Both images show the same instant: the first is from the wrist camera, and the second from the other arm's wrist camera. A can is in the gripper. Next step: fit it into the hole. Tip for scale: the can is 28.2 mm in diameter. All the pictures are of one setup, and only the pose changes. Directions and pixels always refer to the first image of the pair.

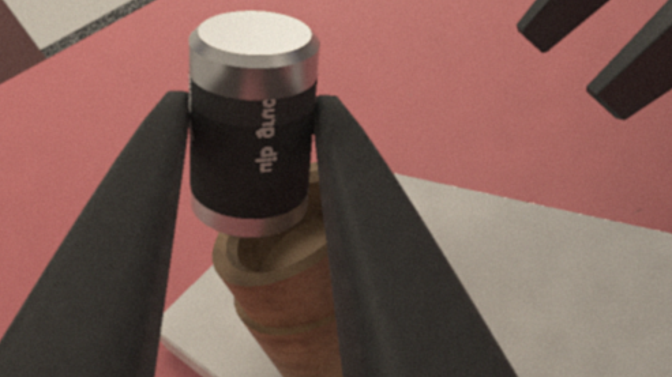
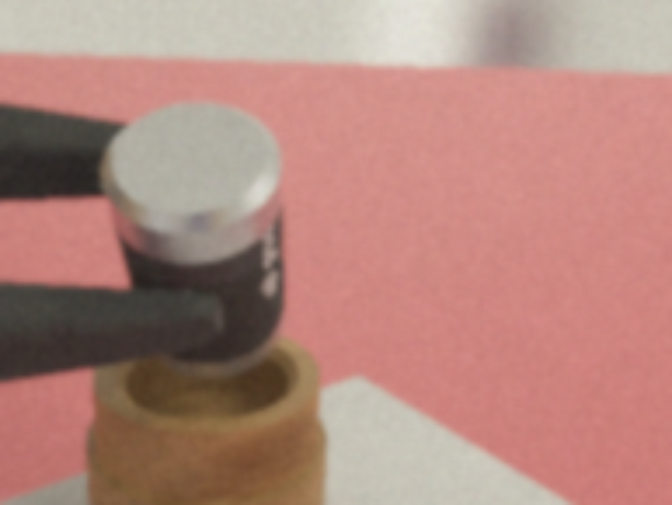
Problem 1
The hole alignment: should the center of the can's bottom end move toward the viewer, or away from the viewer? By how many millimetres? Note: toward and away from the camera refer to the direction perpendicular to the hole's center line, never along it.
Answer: Toward, 2.9 mm
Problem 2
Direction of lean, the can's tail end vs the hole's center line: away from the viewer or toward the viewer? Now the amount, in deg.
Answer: Toward, 12°
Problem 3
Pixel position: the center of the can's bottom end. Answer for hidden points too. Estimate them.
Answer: (248, 207)
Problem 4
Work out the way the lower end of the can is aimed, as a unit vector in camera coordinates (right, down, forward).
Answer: [-0.03, 0.88, 0.48]

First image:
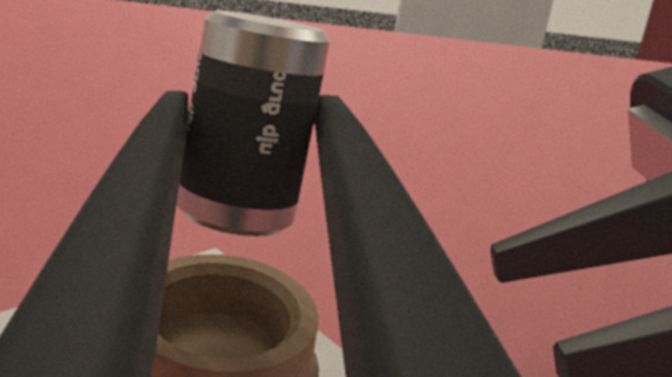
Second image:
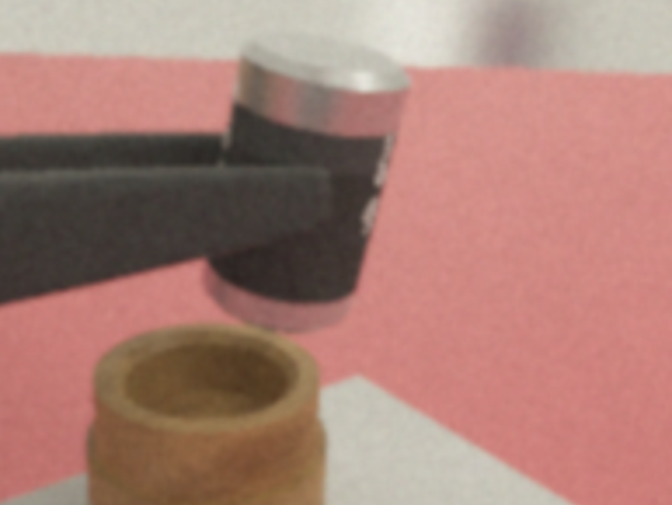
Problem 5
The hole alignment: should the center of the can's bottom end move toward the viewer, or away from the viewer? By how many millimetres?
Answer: Toward, 12.7 mm
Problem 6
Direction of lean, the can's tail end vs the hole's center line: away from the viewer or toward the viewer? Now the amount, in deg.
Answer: Away, 10°
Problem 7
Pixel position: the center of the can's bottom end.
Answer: (233, 216)
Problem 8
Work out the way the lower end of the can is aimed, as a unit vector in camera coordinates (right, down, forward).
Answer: [-0.18, 0.97, 0.18]

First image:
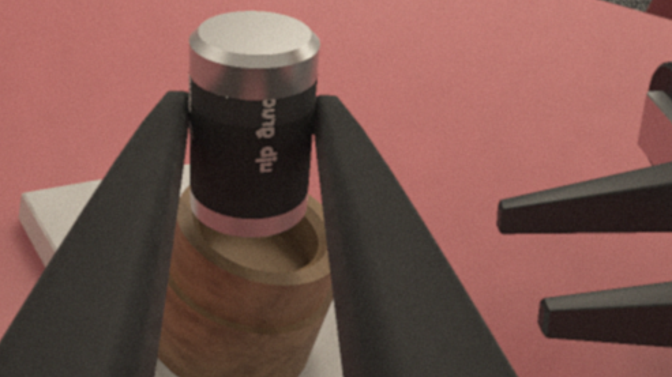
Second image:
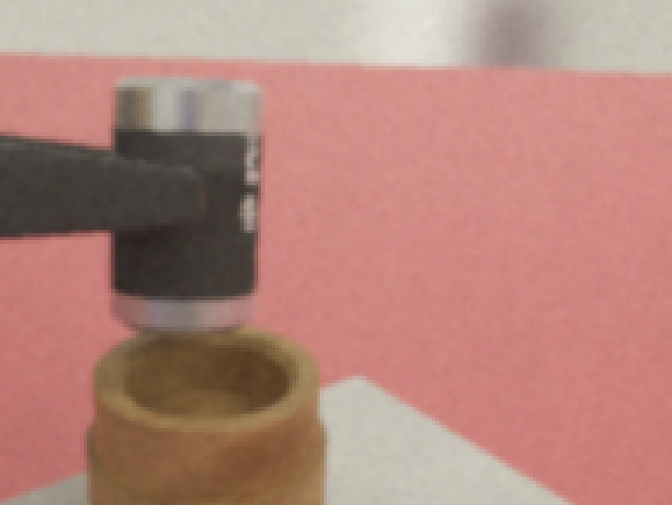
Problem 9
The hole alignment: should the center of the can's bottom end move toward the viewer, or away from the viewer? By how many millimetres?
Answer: Away, 5.8 mm
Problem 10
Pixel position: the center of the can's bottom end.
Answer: (248, 207)
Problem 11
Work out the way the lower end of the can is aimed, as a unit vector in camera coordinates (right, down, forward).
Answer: [-0.03, 0.88, 0.48]

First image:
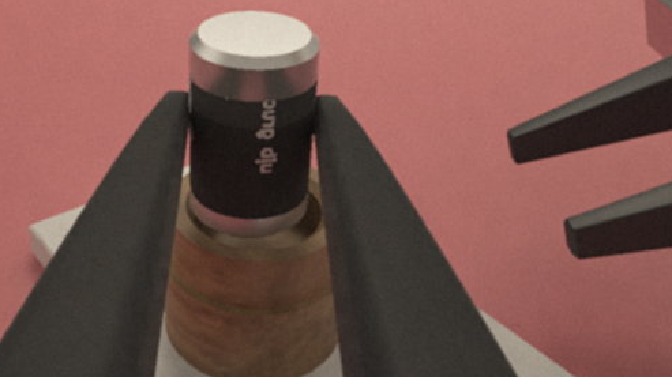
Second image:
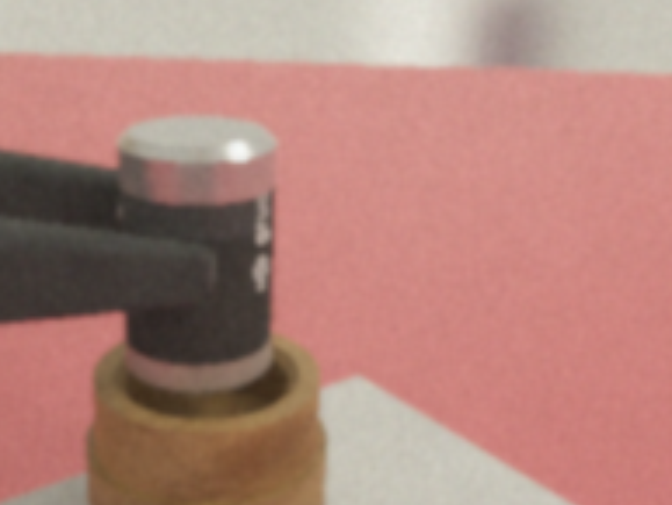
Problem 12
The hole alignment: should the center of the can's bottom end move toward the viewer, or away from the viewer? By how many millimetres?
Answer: Away, 1.9 mm
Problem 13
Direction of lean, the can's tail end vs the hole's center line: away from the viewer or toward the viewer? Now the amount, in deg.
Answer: 0°
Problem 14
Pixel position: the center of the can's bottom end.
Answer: (248, 206)
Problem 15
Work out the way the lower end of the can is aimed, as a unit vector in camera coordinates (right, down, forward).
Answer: [-0.03, 0.87, 0.49]

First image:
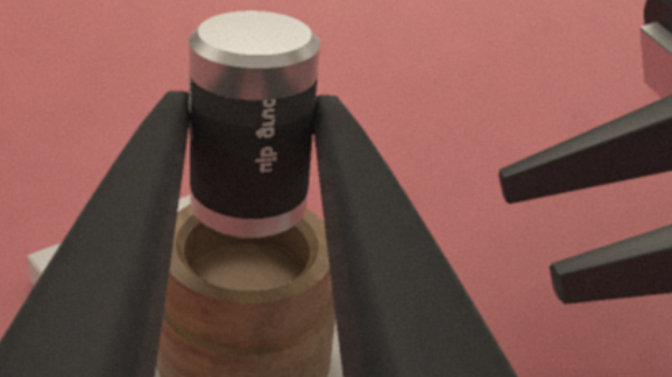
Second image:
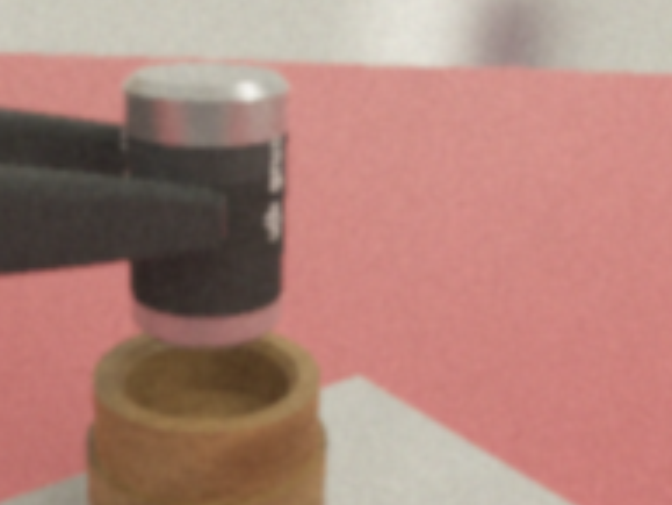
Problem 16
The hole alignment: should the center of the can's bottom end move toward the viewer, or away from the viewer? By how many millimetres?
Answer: 0.0 mm
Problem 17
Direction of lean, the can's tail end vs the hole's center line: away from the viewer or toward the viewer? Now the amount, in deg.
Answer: 0°
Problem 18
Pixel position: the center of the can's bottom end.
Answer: (248, 207)
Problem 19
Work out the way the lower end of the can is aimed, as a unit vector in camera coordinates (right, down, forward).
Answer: [-0.03, 0.88, 0.48]
